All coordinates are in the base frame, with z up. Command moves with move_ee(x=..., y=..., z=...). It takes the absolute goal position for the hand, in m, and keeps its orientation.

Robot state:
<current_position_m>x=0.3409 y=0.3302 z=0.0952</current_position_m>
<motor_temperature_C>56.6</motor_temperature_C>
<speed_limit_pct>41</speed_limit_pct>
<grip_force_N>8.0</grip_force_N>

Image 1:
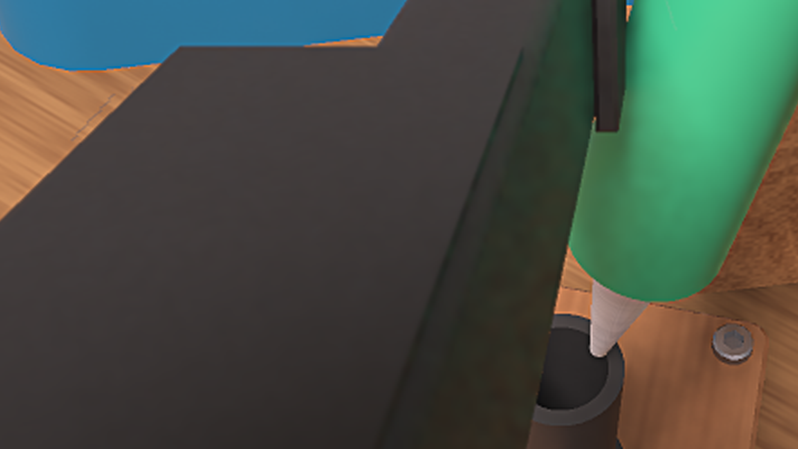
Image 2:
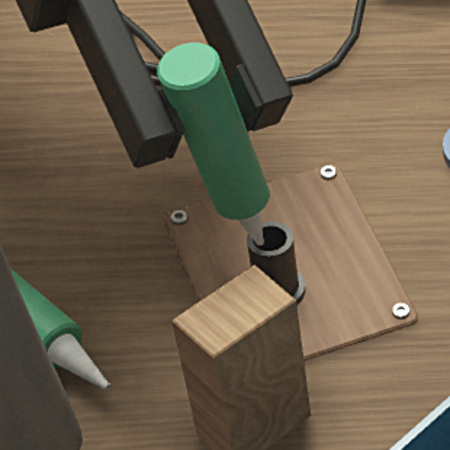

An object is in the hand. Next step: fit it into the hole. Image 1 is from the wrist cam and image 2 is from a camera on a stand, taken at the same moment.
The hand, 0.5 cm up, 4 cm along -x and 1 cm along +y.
move_ee(x=0.3009, y=0.3402, z=0.1002)

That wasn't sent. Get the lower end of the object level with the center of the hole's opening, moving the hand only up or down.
move_ee(x=0.3409, y=0.3302, z=0.0932)
